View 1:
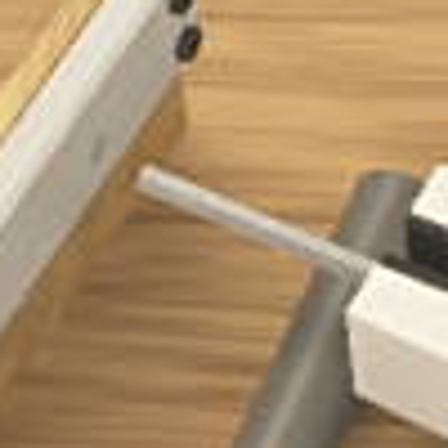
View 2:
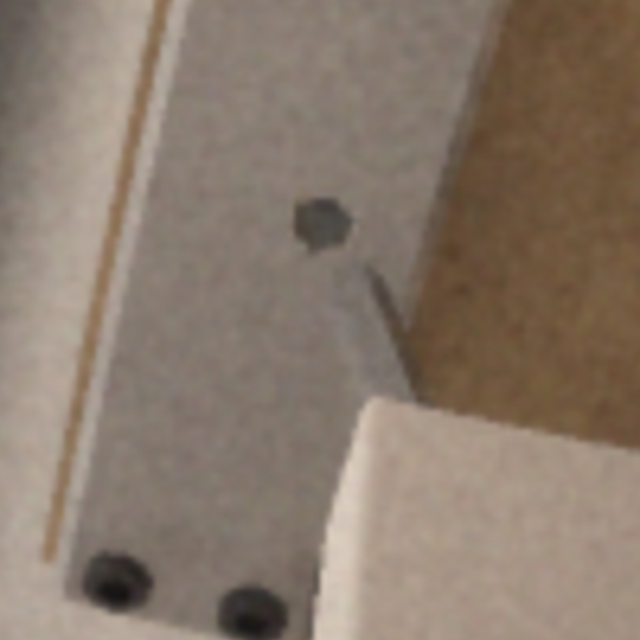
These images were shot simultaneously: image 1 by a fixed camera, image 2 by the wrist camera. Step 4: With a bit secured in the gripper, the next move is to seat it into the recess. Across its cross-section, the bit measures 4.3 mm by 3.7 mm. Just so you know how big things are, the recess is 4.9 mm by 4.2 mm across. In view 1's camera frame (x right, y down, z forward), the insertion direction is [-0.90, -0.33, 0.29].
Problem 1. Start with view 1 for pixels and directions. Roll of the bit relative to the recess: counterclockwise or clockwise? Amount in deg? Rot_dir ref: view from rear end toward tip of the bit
Can't tell exactly from this view: somewhere between 20.0 deg clockwise and 9.0 deg counterclockwise. I'd look again from closer, or from another side.
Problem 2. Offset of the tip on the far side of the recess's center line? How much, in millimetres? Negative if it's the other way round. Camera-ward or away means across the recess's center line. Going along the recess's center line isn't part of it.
2.3
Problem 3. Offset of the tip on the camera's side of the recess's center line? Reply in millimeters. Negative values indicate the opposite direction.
-2.3
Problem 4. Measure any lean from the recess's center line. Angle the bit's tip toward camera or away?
away
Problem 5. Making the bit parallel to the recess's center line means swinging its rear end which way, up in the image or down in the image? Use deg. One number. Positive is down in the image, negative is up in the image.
-1.1
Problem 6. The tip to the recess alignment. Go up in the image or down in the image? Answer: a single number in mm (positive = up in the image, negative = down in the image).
1.6
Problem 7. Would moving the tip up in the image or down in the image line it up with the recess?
Up
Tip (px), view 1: [140, 176]
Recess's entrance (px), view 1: [101, 148]
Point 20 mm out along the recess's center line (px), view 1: [221, 196]
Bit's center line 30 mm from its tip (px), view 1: [329, 256]
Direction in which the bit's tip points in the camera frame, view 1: [-0.92, -0.39, 0.04]
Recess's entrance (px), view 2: [322, 225]
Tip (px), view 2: [353, 285]
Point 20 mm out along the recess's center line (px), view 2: [293, 390]
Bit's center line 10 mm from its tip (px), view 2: [381, 361]
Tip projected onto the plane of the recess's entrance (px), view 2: [359, 237]
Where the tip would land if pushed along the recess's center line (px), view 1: [102, 160]
